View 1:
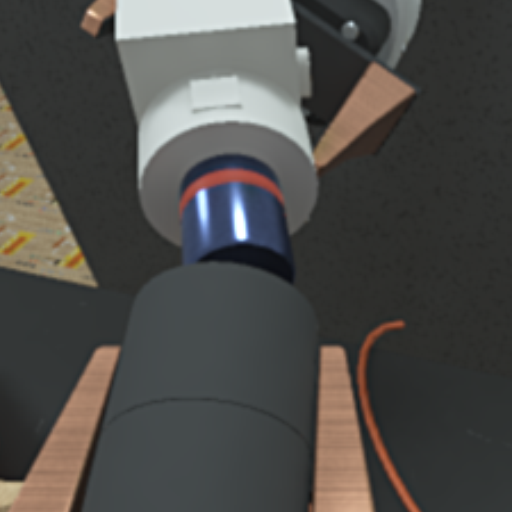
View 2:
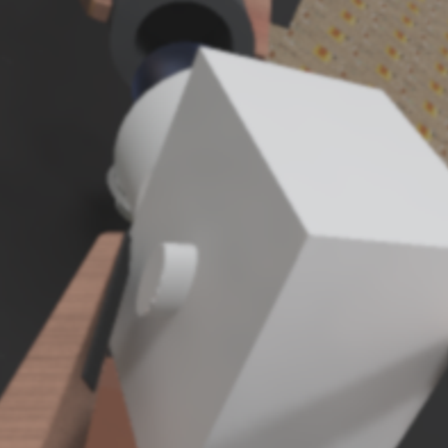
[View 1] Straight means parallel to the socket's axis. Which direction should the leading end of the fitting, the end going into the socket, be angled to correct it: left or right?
left

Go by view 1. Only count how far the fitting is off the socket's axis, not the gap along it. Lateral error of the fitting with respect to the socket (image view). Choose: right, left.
Right

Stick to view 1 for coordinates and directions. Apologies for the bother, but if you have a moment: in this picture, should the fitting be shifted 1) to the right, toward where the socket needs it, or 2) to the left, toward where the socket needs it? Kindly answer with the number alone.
2

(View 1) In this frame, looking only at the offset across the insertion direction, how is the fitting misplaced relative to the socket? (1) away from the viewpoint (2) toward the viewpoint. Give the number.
1

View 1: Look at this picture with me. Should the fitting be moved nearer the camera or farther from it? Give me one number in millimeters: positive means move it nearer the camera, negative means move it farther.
+3 mm

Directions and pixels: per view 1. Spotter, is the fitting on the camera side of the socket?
No
